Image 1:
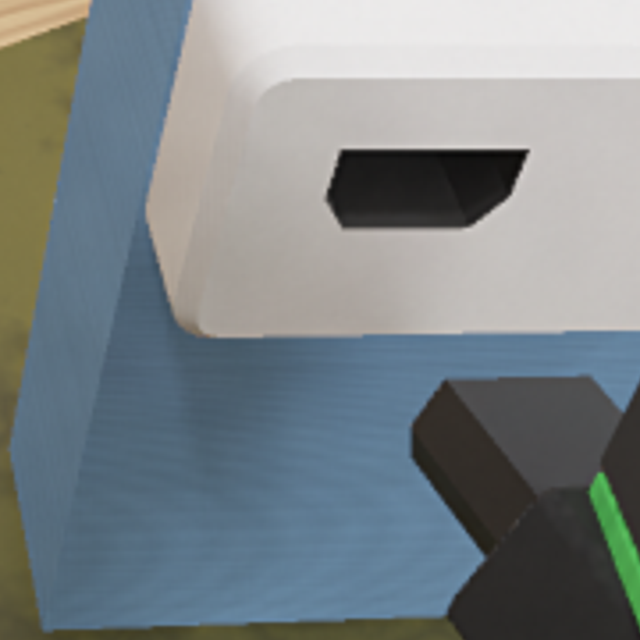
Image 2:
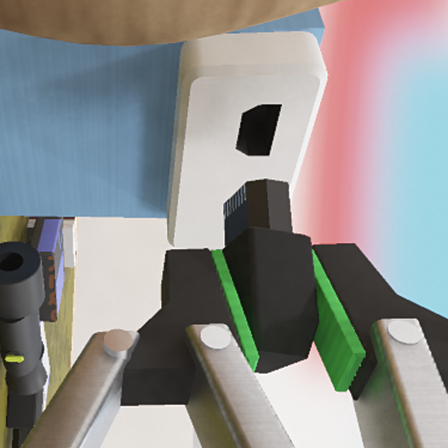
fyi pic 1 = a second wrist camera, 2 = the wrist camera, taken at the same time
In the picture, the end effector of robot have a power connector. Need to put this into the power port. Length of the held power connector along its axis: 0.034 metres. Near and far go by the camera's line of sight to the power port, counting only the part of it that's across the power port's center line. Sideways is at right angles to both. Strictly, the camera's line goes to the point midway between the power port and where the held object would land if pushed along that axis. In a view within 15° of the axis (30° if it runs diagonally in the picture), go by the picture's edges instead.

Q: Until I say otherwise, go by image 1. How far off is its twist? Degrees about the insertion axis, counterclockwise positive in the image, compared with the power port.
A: -16.8

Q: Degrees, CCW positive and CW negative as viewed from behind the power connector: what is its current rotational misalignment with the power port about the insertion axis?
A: -16.8°

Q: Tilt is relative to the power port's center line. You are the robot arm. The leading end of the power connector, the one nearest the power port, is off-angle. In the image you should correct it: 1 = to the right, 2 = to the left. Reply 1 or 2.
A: 1

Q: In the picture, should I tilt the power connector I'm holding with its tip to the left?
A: No

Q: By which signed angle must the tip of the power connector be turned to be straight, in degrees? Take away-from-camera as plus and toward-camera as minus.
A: +9.2°

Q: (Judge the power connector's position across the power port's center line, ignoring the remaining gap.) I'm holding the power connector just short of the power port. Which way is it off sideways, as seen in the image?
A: Left.

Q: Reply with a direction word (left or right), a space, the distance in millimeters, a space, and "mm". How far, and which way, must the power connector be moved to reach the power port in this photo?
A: right 2 mm

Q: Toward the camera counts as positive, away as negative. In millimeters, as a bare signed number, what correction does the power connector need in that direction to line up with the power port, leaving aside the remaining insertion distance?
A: 3
